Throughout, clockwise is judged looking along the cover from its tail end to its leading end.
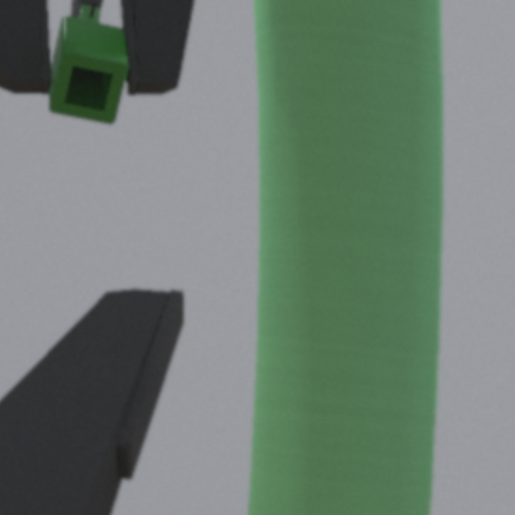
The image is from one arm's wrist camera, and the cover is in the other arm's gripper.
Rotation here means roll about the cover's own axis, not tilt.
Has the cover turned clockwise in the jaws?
No

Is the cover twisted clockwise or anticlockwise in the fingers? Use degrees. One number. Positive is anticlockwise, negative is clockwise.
10
